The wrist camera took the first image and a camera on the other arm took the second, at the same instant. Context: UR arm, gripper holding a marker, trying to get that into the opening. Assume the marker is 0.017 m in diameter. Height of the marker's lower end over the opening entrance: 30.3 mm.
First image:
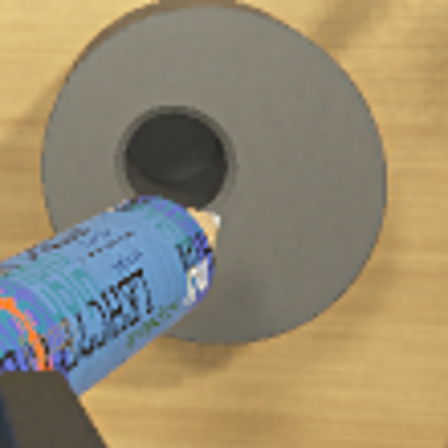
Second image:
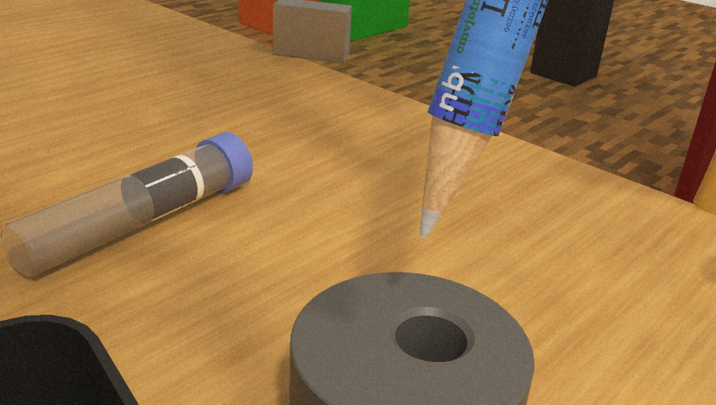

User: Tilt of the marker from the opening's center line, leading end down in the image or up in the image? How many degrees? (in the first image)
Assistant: 0 deg
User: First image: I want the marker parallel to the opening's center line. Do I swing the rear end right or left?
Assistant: right
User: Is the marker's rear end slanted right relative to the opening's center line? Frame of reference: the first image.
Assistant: no
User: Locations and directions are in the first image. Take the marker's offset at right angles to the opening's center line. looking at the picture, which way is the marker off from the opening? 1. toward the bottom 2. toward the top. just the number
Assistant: 1
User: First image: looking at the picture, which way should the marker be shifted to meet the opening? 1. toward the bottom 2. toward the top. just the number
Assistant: 2
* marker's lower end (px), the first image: (214, 219)
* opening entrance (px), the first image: (175, 165)
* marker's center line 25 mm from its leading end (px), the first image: (161, 252)
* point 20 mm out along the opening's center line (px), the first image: (179, 187)
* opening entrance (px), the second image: (431, 333)
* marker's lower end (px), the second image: (422, 236)
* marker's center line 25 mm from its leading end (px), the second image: (458, 136)
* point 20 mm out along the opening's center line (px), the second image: (440, 269)
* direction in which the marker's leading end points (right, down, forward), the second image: [-0.30, 0.92, 0.23]
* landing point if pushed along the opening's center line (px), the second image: (410, 336)
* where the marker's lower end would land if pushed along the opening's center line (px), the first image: (204, 182)
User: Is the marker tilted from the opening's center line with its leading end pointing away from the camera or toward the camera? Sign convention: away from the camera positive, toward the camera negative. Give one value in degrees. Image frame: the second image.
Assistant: -17
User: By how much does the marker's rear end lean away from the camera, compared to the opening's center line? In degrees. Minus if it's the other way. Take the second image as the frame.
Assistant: 17
